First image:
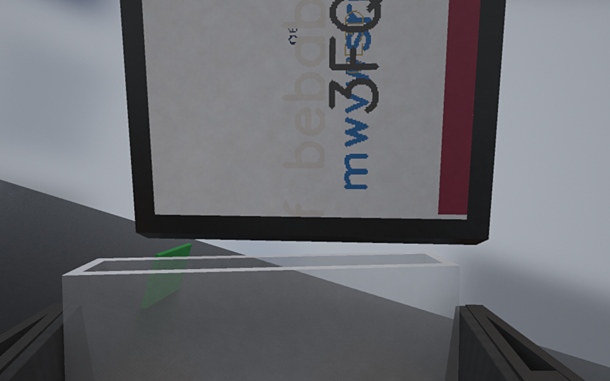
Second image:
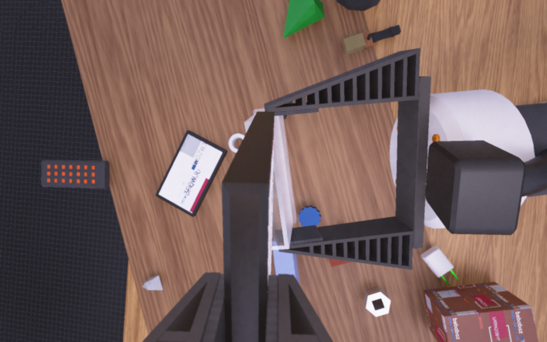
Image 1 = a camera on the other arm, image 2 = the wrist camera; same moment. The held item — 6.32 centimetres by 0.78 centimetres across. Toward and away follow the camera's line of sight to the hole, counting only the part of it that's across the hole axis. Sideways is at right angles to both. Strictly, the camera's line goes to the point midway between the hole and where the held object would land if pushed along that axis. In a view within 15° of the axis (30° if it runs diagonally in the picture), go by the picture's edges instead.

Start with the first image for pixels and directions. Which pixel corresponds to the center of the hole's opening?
(269, 261)
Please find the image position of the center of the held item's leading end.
(307, 238)
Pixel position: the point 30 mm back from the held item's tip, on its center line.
(307, 74)
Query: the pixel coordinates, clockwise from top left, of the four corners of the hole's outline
(81, 271), (104, 260), (424, 253), (443, 263)
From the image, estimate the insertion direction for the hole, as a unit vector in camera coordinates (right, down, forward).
[0.01, 1.00, 0.04]
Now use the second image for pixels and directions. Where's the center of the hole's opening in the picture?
(267, 188)
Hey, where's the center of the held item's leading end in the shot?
(265, 177)
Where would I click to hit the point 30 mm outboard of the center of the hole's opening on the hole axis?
(257, 213)
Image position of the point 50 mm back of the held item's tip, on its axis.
(259, 222)
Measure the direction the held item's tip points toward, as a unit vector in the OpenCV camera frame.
[0.01, -0.28, 0.96]
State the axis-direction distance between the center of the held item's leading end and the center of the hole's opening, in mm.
4.5 mm
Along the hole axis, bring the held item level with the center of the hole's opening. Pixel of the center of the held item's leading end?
(266, 174)
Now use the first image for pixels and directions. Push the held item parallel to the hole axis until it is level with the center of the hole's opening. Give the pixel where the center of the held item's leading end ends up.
(307, 261)
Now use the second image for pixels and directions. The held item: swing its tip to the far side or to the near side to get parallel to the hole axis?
Near side
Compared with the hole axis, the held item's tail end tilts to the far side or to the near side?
Near side
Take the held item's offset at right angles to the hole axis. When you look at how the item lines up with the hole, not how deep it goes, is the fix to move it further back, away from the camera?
Yes
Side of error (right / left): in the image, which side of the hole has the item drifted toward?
Left
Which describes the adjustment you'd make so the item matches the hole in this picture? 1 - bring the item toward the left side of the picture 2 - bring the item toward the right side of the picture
2
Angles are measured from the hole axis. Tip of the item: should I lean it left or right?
Right.
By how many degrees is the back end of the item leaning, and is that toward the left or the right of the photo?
6°, toward the right.
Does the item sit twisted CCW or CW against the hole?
It sits twisted 9° CW.
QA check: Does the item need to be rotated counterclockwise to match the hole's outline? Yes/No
Yes
